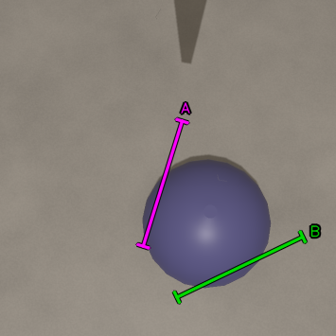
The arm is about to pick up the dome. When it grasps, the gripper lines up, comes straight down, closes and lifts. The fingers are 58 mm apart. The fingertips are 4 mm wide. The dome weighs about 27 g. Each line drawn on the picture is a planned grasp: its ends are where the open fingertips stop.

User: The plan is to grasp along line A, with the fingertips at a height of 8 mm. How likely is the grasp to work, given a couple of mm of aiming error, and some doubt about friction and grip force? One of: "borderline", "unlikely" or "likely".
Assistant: unlikely
